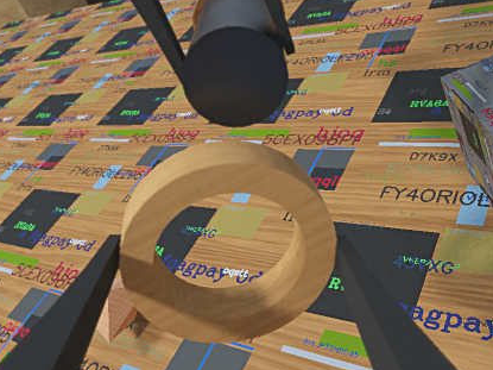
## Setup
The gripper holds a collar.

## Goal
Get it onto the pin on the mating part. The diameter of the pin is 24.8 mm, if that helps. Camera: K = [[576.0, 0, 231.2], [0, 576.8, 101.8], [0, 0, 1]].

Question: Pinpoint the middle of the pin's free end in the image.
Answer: (234, 78)

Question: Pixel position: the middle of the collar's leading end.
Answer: (224, 230)

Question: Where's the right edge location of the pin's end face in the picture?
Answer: (288, 82)

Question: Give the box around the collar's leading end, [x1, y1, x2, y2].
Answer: [122, 140, 323, 310]

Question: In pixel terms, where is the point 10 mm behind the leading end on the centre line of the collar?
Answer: (230, 257)

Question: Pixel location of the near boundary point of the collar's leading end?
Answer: (231, 139)

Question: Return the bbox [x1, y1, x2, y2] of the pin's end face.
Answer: [181, 26, 288, 127]

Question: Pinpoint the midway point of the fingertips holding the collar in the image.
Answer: (227, 243)

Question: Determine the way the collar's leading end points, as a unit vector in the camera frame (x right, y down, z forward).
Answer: [-0.12, -0.38, 0.91]

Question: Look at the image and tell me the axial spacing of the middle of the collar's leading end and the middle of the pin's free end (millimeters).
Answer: 10.8 mm

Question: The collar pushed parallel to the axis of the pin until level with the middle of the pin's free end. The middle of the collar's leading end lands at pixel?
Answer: (226, 206)

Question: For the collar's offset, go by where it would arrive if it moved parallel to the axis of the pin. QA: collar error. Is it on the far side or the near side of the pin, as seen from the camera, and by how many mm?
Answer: Far side, 34.2 mm

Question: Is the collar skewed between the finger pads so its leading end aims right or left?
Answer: Left

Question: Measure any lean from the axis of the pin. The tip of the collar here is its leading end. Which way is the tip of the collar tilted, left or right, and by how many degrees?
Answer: Left, 9 degrees

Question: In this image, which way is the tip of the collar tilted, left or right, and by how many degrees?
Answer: Left, 9 degrees

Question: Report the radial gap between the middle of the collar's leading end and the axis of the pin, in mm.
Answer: 34.2 mm
